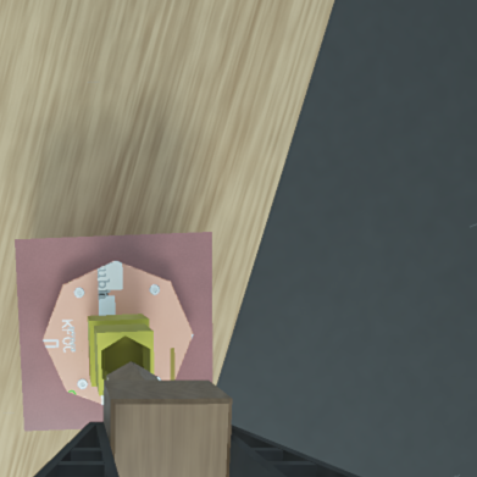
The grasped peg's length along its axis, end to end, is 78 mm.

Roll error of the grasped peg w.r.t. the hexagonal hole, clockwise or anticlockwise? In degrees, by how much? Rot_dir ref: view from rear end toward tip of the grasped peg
clockwise, 2°
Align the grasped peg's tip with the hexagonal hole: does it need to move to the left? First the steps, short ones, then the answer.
Tip at (130, 388), hexagonal hole at (126, 363)
Gap along the axis ≈ 30.9 mm
Pushed straight in, it lands at (123, 373)
Its miss has a component of 2.7 px to the left
Scale that way ≈ 2.59 px/mm
Offset = 2.7 / 2.59 = 1.0 mm
So: no
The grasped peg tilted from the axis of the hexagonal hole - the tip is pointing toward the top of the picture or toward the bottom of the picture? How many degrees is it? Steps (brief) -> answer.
Tip at (130, 388)
50 mm back along its center line: (152, 426)
If it were straight, that would be at (149, 426)
The difference has a component of 0.0 px toward the bottom of the picture
At about 3.72 px/mm, that's 0.0 / 3.72 = 0.0 mm
Its rear end leans asin(0.0 / 50) = 0° that way
So: 0°
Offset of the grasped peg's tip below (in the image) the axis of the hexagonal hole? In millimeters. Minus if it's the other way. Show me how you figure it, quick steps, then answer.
Tip at (130, 388), hexagonal hole at (126, 363)
Gap along the axis ≈ 30.9 mm
Pushed straight in, it lands at (123, 373)
Its miss has a component of 9.6 px toward the bottom of the picture
Scale that way ≈ 2.56 px/mm
Offset = 9.6 / 2.56 = 3.8 mm
So: 3.8
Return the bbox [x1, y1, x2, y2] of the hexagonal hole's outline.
[101, 337, 150, 390]
